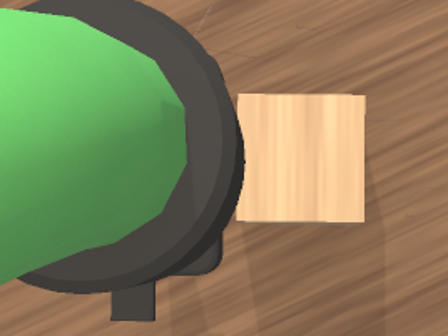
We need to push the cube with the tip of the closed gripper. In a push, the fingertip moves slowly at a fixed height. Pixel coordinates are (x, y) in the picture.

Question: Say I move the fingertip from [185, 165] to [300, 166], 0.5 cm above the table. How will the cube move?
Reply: It slides along with almost no turn.
